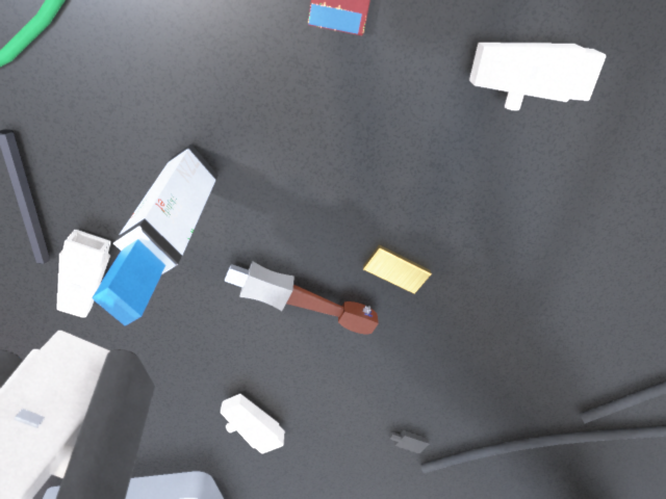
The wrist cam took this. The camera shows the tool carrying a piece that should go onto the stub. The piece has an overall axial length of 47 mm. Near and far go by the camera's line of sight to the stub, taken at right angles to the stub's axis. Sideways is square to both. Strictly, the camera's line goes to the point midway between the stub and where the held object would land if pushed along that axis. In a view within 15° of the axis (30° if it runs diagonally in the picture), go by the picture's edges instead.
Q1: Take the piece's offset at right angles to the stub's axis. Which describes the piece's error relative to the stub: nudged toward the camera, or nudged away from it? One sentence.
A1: It's nudged away from the camera.
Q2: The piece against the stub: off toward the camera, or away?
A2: away
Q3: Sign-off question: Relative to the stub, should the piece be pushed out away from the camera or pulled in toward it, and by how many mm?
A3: In toward the camera, 1.5 mm
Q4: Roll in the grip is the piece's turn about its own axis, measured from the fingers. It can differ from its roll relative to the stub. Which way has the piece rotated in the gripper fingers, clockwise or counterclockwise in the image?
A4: Clockwise
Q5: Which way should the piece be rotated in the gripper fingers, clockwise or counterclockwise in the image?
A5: Counterclockwise
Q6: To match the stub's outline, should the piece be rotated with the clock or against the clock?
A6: with
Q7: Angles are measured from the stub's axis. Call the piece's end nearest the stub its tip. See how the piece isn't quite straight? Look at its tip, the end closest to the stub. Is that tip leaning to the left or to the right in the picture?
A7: Right
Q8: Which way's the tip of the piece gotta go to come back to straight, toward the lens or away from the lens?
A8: Toward
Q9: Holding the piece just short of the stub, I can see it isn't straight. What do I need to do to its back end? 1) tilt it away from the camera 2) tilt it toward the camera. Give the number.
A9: 1
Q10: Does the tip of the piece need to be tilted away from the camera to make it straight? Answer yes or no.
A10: no
